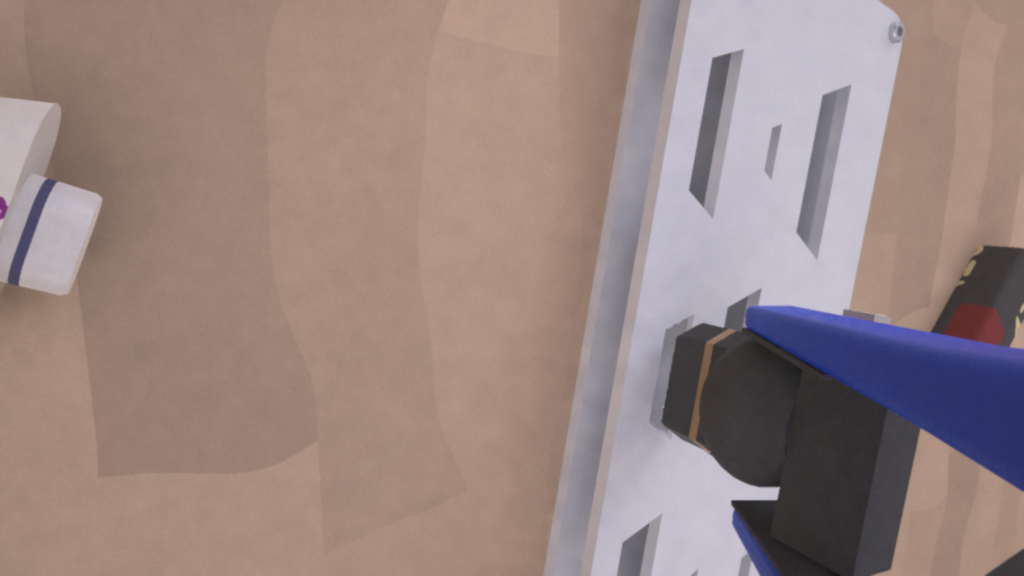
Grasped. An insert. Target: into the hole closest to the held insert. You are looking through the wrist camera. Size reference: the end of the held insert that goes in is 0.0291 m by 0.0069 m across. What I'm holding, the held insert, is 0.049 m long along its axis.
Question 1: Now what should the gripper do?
It's lined up and straight, so push it straight in.
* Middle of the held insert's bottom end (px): x=678, y=379
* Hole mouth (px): x=670, y=376
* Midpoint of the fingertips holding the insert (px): x=760, y=418
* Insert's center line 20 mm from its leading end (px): x=749, y=405
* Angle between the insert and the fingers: 30.7°
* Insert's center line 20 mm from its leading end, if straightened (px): x=749, y=405
